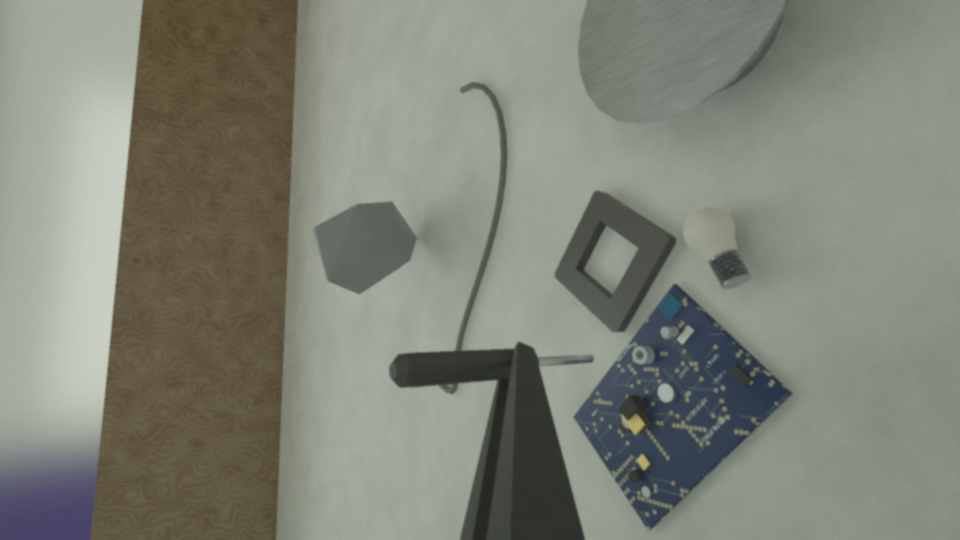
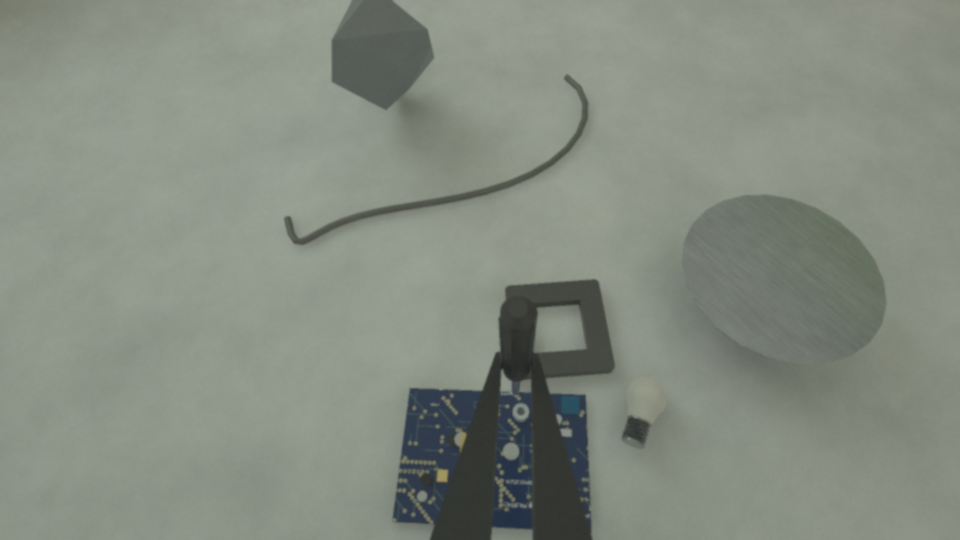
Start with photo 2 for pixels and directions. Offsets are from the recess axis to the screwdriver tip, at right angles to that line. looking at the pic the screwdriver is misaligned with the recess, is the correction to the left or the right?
to the right
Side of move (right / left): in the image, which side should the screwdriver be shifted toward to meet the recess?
Right
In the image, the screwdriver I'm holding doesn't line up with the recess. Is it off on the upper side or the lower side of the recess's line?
upper
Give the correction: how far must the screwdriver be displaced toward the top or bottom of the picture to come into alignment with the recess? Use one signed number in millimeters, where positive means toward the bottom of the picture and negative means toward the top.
+1.9 mm
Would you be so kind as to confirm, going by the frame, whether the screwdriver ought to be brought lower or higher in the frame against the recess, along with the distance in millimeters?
Lower, 1.9 mm
